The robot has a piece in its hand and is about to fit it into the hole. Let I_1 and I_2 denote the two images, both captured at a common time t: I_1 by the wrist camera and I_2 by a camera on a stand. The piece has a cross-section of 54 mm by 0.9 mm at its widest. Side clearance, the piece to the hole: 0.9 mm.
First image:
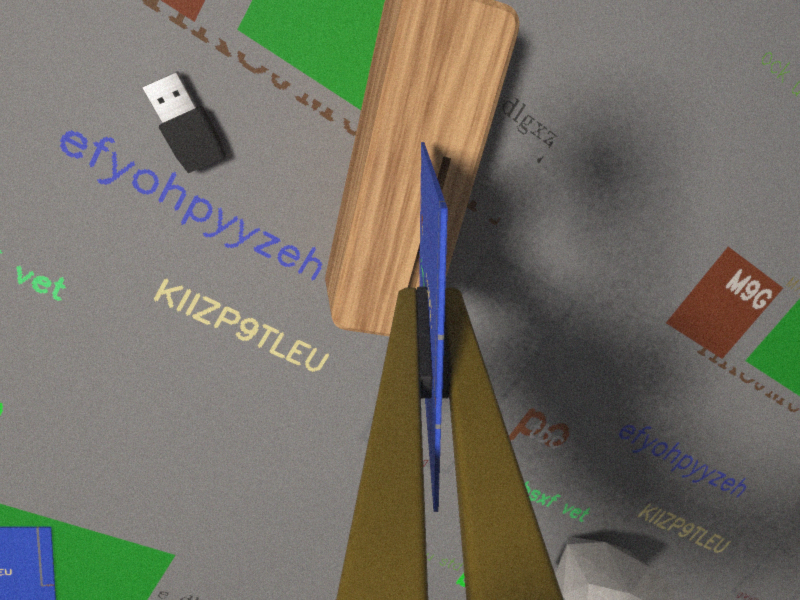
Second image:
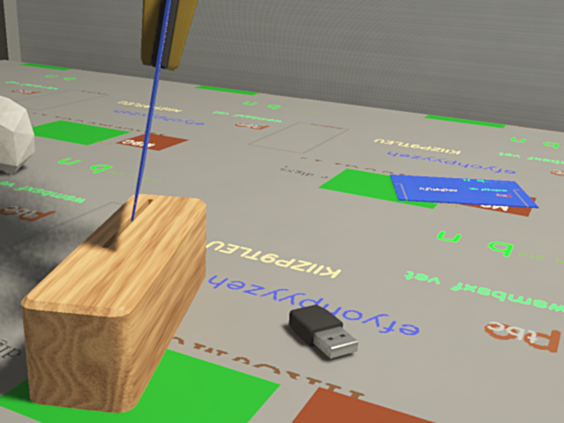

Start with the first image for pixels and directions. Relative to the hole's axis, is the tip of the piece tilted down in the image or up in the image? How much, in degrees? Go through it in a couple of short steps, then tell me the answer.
Tip at [421, 235]
50 mm back along its center line: [429, 296]
If it were straight, that would be at [469, 304]
The difference has a component of 9.8 px up in the image
At about 4.2 px/mm, that's 9.8 / 4.2 = 2.3 mm
Its rear end leans asin(2.3 / 50) = 3° that way, so its tip points down in the image
So: 3 degrees down
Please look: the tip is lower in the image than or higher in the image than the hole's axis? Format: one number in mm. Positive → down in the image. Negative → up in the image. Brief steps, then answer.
Tip at [421, 235], hole at [423, 242]
Gap along the axis ≈ 13.8 mm
Pushed straight in, it lands at [412, 222]
Its miss has a component of 20.5 px up in the image
Scale that way ≈ 3.0 px/mm
Offset = 20.5 / 3.0 = 6.8 mm
So: -6.8
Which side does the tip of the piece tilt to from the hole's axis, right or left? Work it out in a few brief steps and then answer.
Tip at [421, 235]
50 mm back along its center line: [429, 296]
If it were straight, that would be at [469, 304]
The difference has a component of 40.0 px left
At about 4.47 px/mm, that's 40.0 / 4.47 = 8.9 mm
Its rear end leans asin(8.9 / 50) = 10° that way, so its tip points right
So: Right
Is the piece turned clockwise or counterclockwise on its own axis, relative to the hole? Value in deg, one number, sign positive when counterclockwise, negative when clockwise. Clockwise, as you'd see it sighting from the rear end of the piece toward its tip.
14
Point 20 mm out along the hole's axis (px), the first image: [438, 263]
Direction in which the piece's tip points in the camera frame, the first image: [0.00, -0.36, 0.93]
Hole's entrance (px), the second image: [130, 221]
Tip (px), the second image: [137, 193]
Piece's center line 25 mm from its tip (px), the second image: [148, 131]
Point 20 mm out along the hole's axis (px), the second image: [128, 173]
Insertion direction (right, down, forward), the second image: [-0.04, 0.94, 0.34]
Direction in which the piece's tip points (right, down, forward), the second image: [-0.22, 0.91, 0.35]
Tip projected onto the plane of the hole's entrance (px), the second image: [138, 227]
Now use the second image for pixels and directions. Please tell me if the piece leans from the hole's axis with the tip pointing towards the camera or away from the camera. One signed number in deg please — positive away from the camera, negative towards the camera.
4
